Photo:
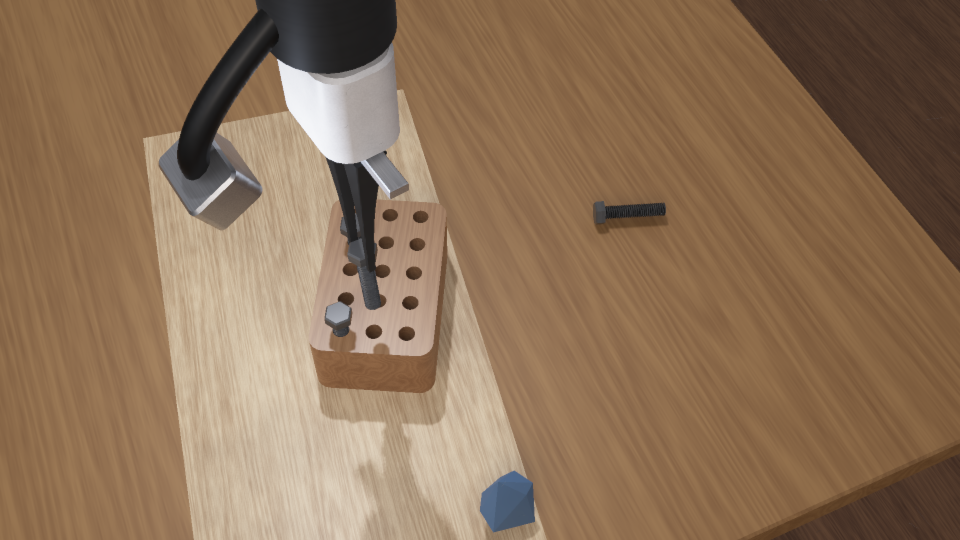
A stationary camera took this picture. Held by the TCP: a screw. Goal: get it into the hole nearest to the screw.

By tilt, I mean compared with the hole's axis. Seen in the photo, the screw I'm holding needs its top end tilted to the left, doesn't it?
No
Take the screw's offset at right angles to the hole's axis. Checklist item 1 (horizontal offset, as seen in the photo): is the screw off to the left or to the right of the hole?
Right
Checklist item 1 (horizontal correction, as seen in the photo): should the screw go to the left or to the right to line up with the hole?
Left
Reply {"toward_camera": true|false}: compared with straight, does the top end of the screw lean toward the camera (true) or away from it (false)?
{"toward_camera": false}
